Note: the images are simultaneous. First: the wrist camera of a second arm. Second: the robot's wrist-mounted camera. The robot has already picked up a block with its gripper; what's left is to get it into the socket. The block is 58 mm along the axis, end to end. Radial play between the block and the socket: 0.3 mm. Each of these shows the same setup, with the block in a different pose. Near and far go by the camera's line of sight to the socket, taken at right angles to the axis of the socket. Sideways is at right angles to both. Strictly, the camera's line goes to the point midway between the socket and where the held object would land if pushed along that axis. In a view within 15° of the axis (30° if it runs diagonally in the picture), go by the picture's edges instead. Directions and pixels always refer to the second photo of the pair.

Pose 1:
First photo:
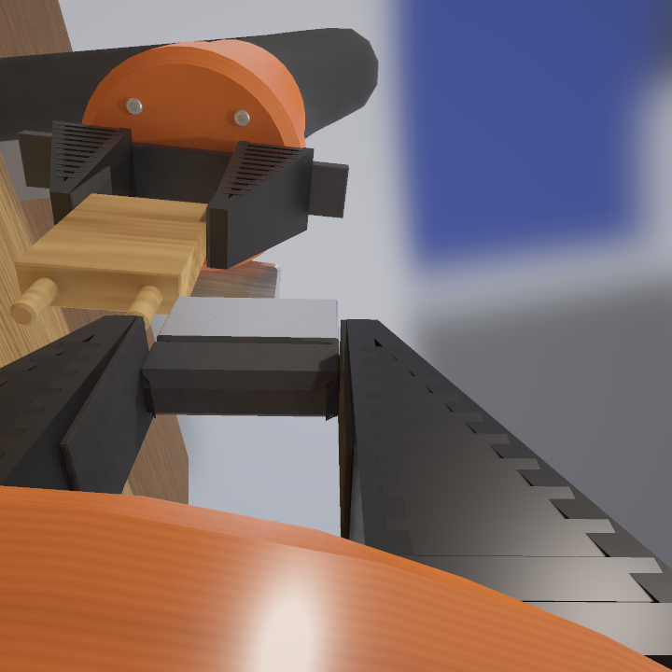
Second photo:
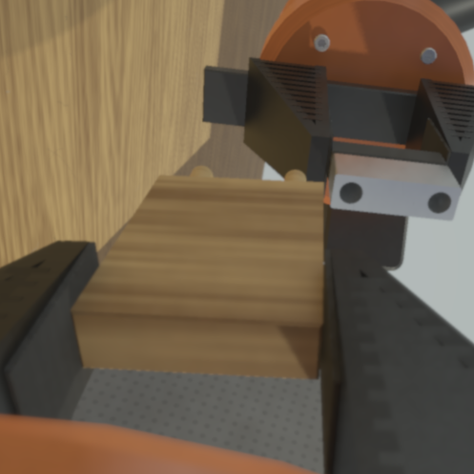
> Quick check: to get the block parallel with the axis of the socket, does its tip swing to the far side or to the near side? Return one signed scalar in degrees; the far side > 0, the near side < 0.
0
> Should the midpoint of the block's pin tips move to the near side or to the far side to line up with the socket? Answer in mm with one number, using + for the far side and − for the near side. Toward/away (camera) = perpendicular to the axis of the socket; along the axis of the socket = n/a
8.5
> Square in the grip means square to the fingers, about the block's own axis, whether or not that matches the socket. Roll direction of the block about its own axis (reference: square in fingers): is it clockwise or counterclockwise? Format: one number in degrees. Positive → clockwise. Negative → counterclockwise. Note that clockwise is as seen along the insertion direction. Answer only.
0
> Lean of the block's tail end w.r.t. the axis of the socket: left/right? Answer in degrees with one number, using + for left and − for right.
2
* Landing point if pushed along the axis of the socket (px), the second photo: (249, 173)
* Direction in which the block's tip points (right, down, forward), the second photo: [0.04, -0.51, 0.86]

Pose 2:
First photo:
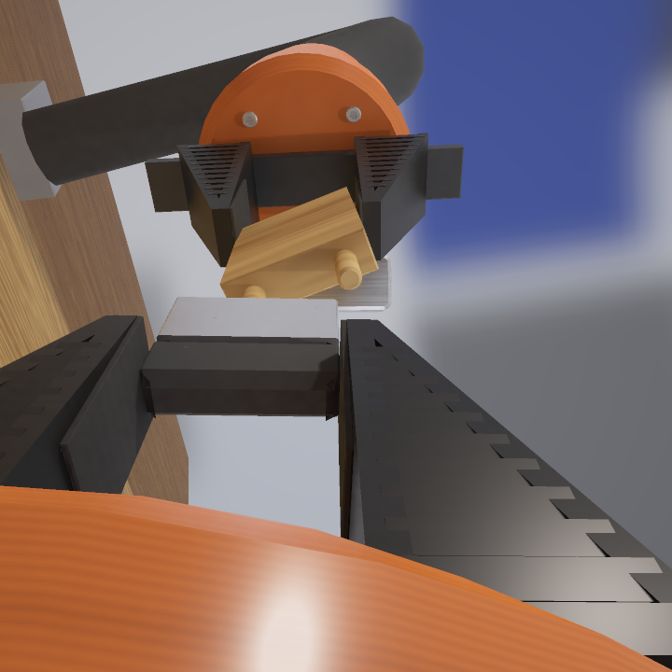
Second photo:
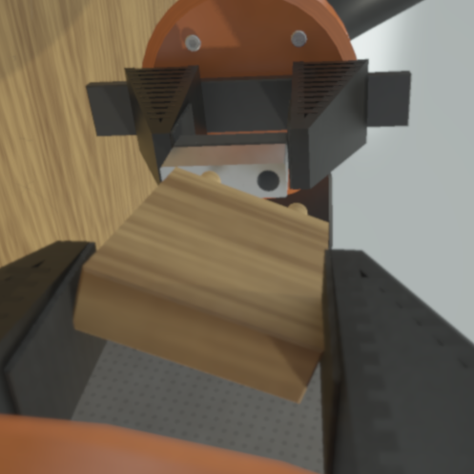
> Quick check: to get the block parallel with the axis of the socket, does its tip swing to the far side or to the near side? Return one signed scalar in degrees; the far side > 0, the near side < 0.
-5
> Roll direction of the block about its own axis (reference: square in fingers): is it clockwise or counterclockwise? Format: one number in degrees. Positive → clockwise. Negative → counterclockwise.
18
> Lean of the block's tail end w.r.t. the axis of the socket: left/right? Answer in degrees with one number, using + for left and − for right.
4
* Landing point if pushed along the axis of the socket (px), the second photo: (256, 185)
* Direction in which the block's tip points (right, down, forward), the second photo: [0.06, -0.43, 0.90]

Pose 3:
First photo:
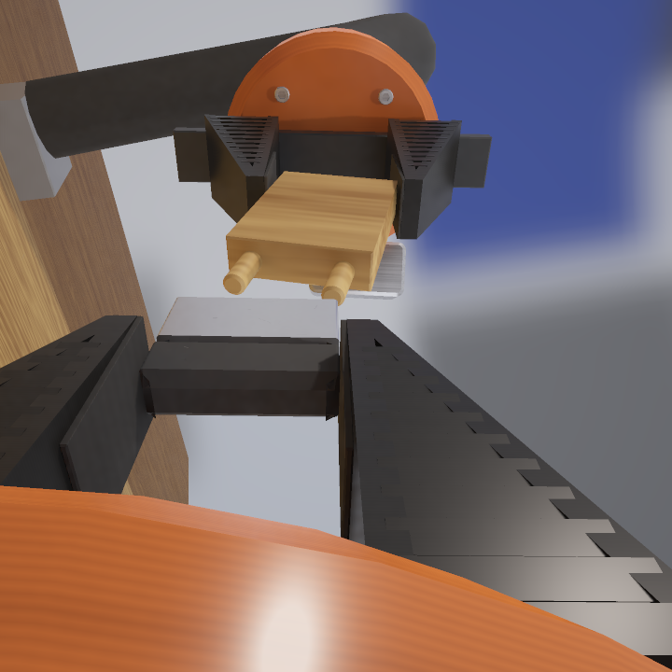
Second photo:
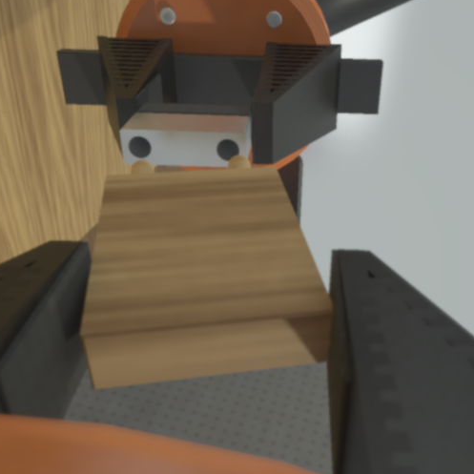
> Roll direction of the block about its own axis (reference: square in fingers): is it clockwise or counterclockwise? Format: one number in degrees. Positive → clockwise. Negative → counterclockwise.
0
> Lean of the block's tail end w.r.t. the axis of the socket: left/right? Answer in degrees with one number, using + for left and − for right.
-12
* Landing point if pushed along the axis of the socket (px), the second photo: (199, 149)
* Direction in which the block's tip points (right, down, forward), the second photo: [-0.20, -0.55, 0.81]

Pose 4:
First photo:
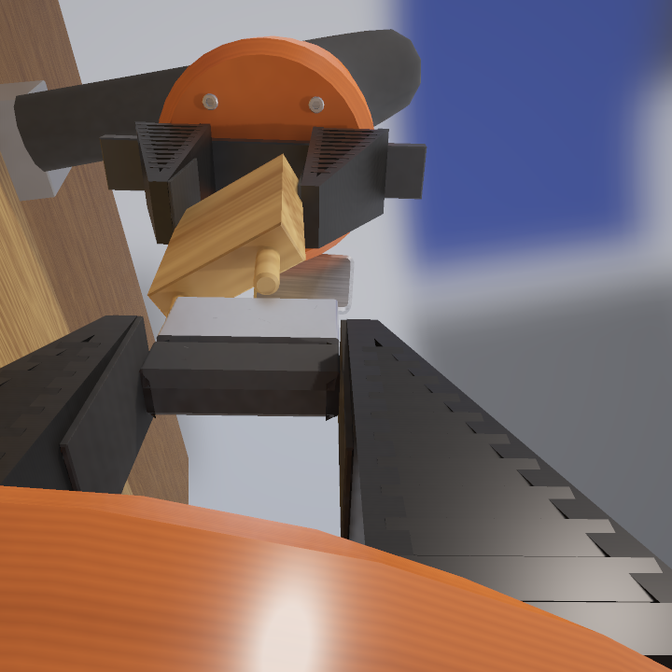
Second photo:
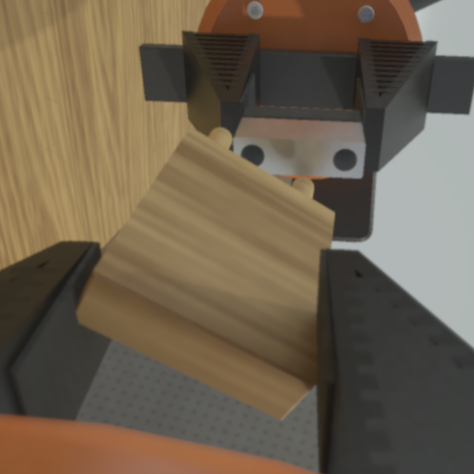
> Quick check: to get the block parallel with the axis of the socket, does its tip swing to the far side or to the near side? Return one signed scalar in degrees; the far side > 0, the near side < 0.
4
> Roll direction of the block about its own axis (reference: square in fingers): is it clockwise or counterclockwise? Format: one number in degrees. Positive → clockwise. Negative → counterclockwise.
29
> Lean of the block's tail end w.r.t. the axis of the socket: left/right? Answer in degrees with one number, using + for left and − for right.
3
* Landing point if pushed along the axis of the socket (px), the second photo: (264, 156)
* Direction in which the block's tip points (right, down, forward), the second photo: [0.11, -0.58, 0.81]

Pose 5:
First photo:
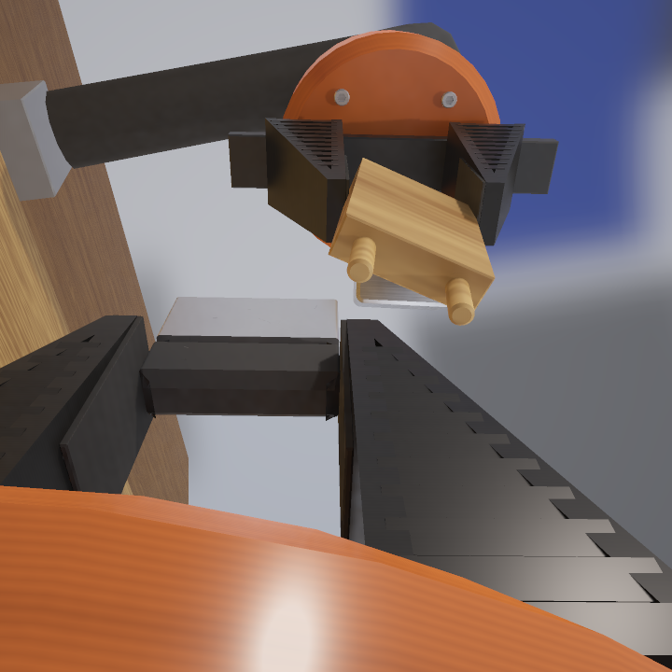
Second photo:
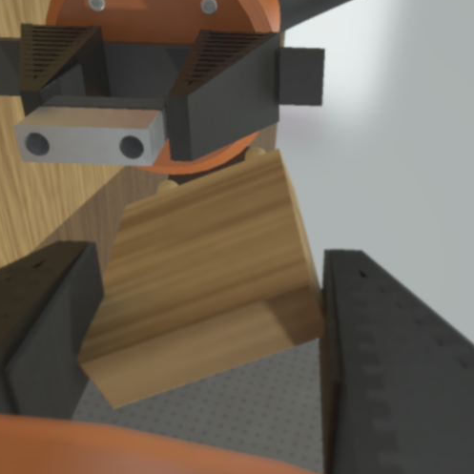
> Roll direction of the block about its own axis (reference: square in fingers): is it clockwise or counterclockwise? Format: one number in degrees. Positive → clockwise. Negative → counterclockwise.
-21
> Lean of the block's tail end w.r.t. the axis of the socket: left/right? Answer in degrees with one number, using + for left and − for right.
-6
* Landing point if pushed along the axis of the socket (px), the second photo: (213, 169)
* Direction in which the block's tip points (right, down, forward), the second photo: [-0.11, -0.53, 0.84]
